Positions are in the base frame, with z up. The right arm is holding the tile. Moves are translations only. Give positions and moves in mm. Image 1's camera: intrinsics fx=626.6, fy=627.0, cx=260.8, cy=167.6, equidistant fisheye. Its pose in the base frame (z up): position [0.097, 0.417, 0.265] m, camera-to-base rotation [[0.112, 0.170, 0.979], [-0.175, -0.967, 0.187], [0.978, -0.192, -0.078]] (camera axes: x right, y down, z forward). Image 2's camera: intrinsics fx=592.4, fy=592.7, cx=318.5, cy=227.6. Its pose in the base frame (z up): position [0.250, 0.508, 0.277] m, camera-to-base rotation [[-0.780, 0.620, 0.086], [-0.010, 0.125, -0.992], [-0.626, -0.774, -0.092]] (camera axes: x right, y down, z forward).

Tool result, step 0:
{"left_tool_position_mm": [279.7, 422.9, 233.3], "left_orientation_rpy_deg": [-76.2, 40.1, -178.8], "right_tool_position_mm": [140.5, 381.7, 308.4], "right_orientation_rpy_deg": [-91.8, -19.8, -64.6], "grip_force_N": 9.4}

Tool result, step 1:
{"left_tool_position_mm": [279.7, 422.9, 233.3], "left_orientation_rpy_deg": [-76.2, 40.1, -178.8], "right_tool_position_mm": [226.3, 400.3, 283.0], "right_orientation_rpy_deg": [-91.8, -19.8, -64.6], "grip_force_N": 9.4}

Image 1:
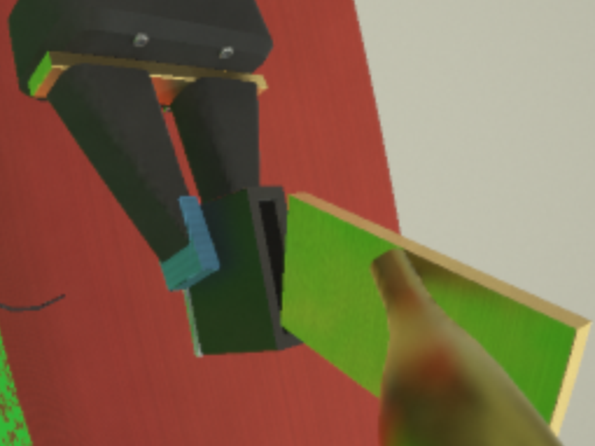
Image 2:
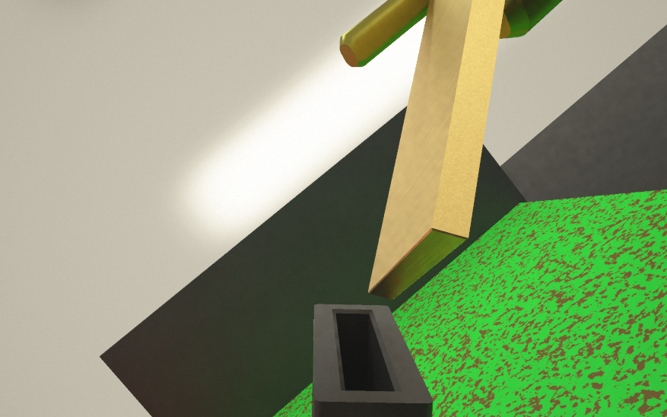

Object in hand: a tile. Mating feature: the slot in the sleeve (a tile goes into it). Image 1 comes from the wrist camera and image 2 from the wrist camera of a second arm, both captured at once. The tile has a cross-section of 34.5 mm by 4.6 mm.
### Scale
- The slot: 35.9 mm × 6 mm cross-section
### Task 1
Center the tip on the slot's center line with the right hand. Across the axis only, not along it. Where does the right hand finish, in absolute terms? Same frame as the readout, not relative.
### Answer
[231.5, 399.9, 287.4]

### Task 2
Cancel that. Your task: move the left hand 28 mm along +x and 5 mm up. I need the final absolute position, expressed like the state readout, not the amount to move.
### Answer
[307.7, 422.9, 238.3]
